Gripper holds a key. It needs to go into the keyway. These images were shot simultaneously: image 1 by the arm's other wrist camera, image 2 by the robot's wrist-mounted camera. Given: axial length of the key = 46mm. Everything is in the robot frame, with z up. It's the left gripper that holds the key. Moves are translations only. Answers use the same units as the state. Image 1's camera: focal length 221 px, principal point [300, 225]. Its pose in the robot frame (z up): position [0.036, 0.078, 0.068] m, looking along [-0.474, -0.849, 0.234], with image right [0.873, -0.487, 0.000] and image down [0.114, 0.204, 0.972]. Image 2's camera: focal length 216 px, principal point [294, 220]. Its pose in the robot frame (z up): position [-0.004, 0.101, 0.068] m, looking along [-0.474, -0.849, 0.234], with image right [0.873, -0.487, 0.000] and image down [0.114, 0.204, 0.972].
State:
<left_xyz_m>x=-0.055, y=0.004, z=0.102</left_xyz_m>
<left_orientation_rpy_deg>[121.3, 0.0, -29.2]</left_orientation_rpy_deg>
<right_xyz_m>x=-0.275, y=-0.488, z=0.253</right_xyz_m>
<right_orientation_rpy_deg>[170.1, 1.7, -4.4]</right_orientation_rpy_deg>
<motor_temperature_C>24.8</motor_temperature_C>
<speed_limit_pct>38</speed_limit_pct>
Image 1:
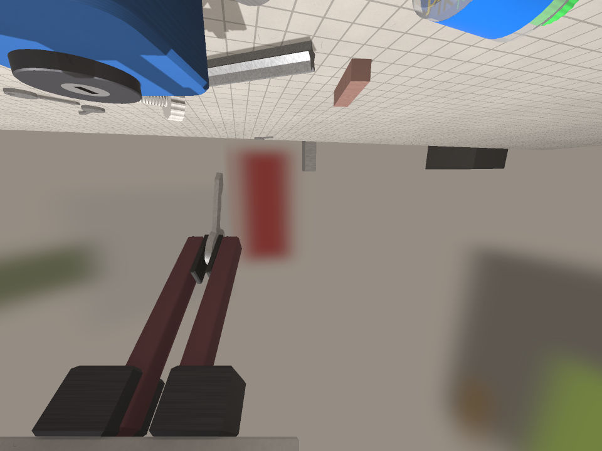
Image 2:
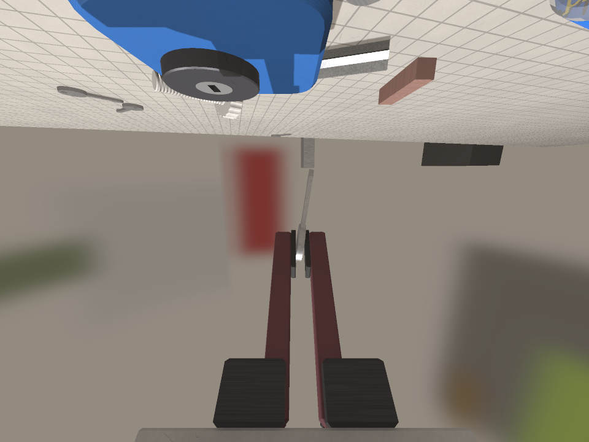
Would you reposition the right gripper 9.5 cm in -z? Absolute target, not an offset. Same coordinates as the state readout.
x=-0.275, y=-0.488, z=0.158
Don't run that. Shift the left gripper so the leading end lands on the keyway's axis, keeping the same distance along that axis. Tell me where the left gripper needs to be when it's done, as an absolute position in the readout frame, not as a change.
x=-0.077, y=0.040, z=0.102
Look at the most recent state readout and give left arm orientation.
[121.3, 0.0, -29.2]
